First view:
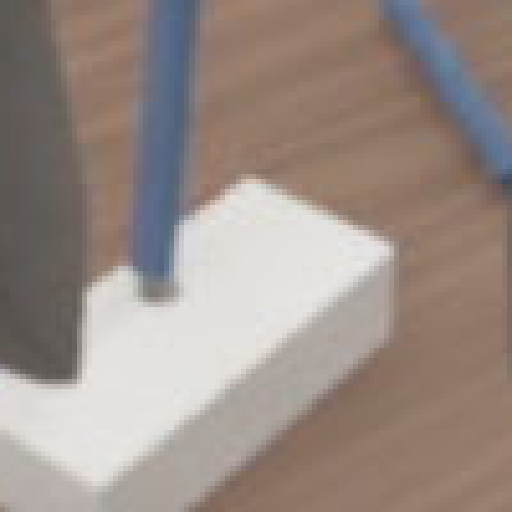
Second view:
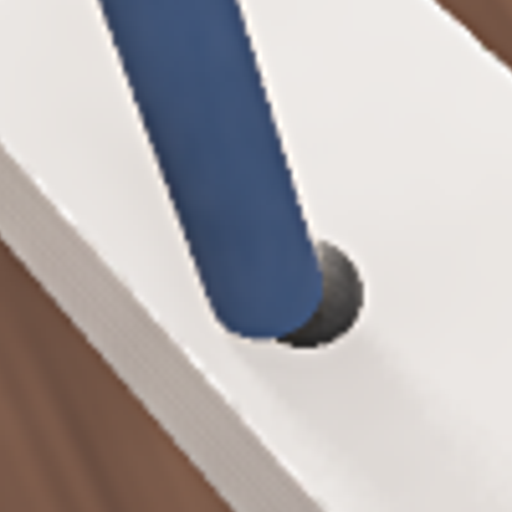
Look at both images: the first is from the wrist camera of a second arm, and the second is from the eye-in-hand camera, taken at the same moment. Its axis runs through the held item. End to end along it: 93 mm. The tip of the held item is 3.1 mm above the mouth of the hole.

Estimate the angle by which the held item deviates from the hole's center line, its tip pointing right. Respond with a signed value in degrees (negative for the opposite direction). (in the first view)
-6.9

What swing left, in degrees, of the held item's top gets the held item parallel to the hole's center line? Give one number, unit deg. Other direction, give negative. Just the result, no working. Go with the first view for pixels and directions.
6.9

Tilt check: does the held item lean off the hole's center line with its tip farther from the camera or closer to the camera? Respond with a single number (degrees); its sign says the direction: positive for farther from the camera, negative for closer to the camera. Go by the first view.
-11.0

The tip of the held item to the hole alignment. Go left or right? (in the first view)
right

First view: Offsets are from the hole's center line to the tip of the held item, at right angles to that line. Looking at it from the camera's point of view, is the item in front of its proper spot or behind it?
behind
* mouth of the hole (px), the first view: (160,290)
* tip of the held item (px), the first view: (151,269)
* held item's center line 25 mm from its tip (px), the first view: (160,153)
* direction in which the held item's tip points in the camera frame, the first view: [-0.10, 0.87, 0.48]
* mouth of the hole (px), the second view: (303,291)
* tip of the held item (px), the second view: (265,288)
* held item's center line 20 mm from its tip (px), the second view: (216,142)
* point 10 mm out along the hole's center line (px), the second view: (304,236)
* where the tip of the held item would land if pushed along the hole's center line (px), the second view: (265,304)
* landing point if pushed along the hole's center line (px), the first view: (152,281)

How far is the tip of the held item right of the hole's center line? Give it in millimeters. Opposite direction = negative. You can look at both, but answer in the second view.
-3

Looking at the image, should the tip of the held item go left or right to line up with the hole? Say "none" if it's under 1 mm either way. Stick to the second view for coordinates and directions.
right

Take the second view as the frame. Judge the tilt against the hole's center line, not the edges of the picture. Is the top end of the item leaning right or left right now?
Left

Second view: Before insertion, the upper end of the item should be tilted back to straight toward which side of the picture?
Right
